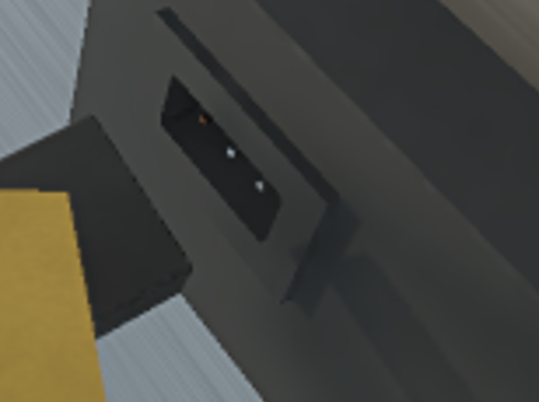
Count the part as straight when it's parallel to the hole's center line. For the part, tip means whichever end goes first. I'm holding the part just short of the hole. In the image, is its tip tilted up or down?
Up
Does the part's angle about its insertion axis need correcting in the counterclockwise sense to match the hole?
Yes.
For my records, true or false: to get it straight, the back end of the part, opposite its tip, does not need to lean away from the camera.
True
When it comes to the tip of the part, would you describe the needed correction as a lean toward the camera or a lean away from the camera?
Away
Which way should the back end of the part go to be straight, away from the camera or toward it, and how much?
Toward the camera, 8 degrees.
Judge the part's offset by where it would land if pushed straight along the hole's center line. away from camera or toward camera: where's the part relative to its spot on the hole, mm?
toward camera, 2.4 mm
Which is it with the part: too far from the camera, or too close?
Too close to the camera, 2.4 mm.
